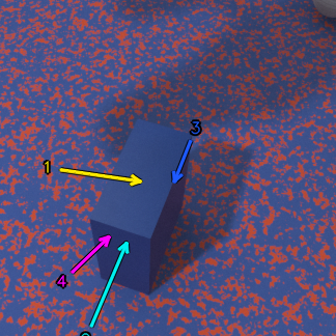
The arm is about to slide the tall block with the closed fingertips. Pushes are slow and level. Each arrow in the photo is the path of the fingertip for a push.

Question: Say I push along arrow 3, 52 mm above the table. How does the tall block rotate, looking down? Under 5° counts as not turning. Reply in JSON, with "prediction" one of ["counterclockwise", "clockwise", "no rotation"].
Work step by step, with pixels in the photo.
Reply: The push goes from (190, 141) to (174, 181).
In the photo, it goes mostly down.
The center of mass is at (143, 211). Projected to the push's height, it's at (143, 201).
The push's line passes right of the center of mass.
Pushing down, right of the center of mass, turns it clockwise.
Answer: {"prediction": "clockwise"}
